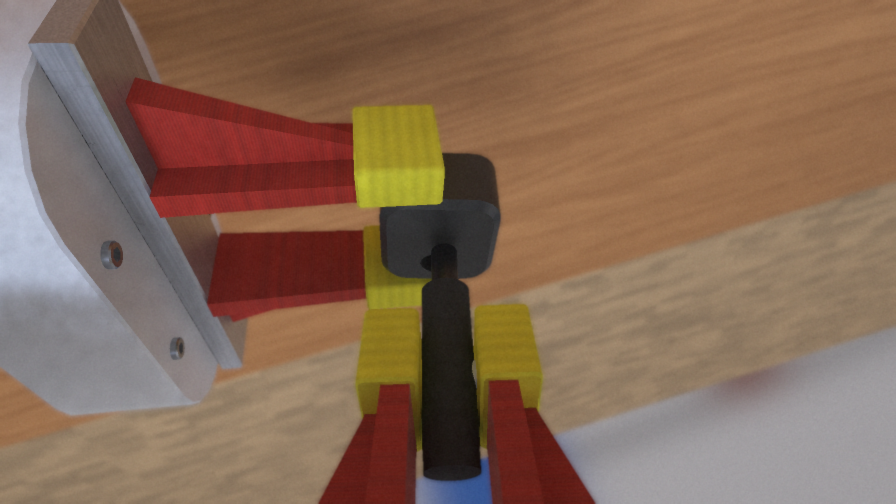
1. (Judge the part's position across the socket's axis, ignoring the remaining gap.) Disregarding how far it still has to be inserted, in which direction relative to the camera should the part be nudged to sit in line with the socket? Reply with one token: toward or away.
away
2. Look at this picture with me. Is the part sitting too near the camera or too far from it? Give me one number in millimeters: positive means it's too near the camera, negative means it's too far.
+6.3 mm
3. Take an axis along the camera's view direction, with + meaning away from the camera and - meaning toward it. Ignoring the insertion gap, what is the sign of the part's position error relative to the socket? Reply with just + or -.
-
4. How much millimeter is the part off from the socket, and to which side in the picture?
2.1 mm to the right
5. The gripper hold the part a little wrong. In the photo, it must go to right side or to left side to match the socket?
Left side
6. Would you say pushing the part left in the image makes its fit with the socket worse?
No
